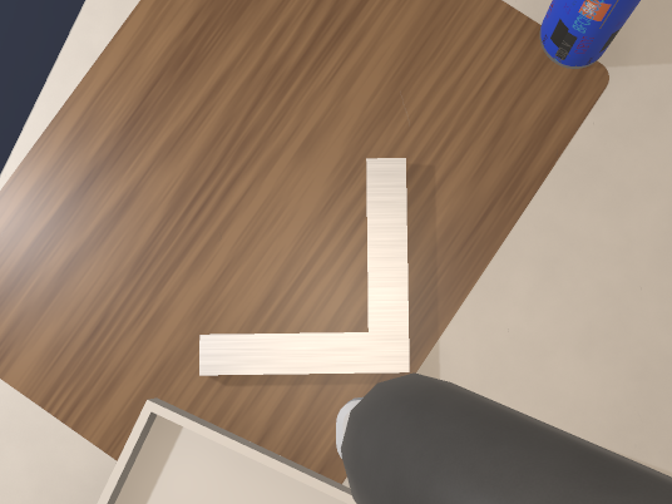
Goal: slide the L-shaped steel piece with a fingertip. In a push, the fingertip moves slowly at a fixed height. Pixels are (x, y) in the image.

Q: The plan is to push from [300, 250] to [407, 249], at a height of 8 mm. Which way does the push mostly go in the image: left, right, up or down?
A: right

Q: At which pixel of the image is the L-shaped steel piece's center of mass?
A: [343, 303]

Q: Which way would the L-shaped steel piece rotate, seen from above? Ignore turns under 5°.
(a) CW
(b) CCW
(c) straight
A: a
